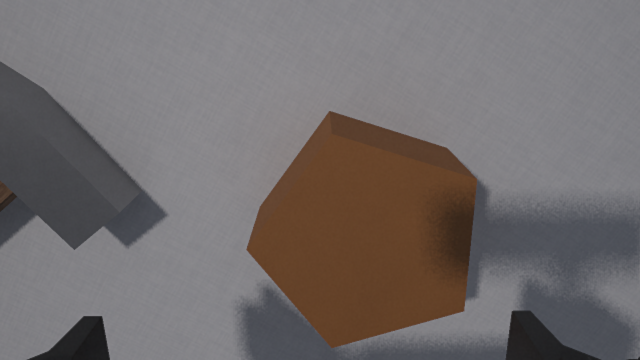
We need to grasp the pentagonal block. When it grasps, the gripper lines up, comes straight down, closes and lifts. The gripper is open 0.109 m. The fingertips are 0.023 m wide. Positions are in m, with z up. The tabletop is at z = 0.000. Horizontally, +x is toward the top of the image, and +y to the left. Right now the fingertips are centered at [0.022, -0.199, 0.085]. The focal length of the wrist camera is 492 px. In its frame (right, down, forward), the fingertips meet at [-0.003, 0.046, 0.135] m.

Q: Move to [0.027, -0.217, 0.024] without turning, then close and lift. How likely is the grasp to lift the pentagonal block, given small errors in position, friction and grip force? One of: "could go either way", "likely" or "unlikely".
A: likely

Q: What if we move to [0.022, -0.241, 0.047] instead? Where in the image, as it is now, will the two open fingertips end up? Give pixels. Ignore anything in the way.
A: [272, 281] and [586, 277]

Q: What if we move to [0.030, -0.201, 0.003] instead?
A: [188, 212] and [443, 209]

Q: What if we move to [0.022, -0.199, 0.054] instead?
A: [146, 292] and [473, 288]
